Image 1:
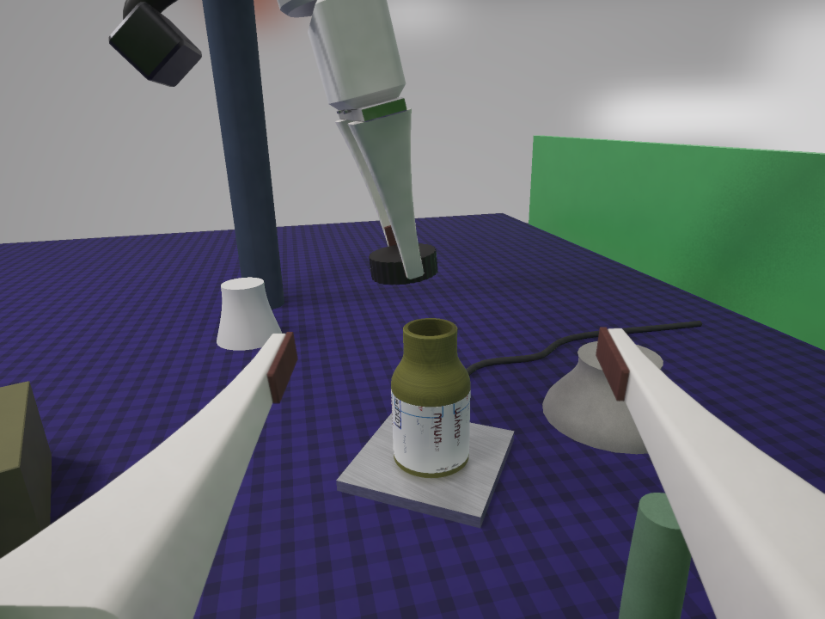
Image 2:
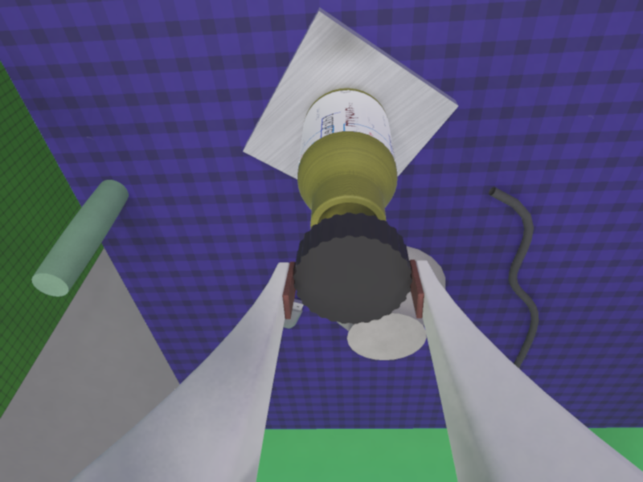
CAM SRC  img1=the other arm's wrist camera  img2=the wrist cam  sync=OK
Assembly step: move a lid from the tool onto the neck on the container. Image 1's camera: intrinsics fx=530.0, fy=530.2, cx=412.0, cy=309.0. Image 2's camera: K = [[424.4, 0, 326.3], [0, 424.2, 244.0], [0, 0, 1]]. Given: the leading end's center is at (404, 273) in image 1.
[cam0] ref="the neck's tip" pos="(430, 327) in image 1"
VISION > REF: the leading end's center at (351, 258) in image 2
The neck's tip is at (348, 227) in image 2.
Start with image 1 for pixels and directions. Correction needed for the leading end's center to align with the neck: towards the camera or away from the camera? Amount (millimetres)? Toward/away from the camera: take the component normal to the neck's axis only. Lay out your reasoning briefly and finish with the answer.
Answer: Image 1: leading end at (404, 273), neck at (430, 327)
Image 2: leading end at (351, 258), neck at (348, 227)
Let g be the gap along the axis, d the offset away from image 1's camera, and s the offset to the right in image 1
s ≈ -15.2 mm
In image 1 it looks 32.9 mm out along the axis: 0.93 g + 0.37 d + 0.01 s = 32.9
In image 2 it looks 1.0 mm across the axis (right is positive): 0.97 d - 0.22 s = 1.0
Solving: g = 36.5 mm, d = -2.4 mm
Final answer: away, 2.4 mm

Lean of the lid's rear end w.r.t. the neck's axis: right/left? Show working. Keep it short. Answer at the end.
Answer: Leading end at (404, 273)
10 mm back along its center line: (402, 258)
If it were straight, that would be at (404, 257)
The difference has a component of 1.4 px left
At about 1.65 px/mm, that's 1.4 / 1.65 = 0.8 mm
Its rear end leans asin(0.8 / 10) = 5° that way, so its leading end points right
Final answer: left

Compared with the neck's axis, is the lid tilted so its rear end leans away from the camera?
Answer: no

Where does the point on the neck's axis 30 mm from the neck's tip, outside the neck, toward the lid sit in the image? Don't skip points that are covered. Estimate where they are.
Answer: (429, 282)

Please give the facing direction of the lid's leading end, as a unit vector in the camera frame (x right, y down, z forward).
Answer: [0.11, 0.93, 0.36]

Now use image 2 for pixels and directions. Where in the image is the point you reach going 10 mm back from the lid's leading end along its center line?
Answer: (352, 276)

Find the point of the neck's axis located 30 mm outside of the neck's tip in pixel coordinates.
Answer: (349, 274)

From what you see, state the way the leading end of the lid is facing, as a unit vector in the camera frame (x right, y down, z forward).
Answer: [0.03, -0.60, 0.80]

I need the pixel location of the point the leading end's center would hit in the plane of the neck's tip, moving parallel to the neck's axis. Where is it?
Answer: (350, 200)

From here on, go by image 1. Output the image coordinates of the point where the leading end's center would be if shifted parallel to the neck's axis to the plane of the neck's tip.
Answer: (406, 329)
